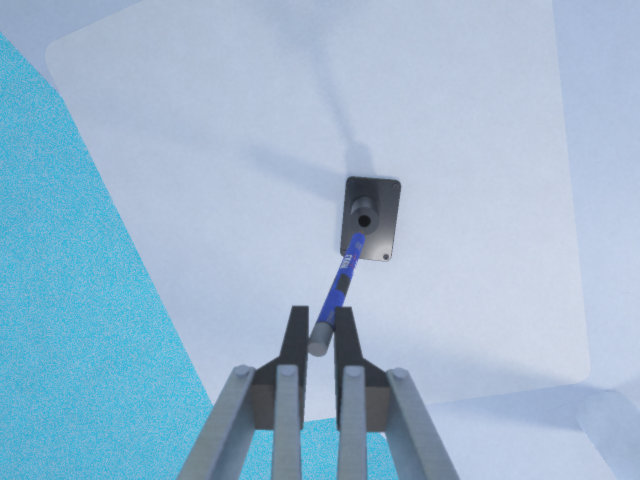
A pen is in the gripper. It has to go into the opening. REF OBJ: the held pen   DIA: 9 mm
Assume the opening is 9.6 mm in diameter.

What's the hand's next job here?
Swing the pen's tail end 6° right and 4° to the near side, pivoting on its leading end. Move the pen 1.3 mm right and 2.6 mm to the near side. Then push it straight in.
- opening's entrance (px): (364,221)
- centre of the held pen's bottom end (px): (362,229)
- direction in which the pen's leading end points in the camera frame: [0.24, -0.38, 0.89]
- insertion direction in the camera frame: [0.13, -0.33, 0.93]
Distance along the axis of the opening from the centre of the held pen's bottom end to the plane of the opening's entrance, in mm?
Can't tell exactly from this far: roughly 0 to 23 mm. A closer look would help.
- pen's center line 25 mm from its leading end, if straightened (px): (361,241)
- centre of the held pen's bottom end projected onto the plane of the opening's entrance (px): (362,224)
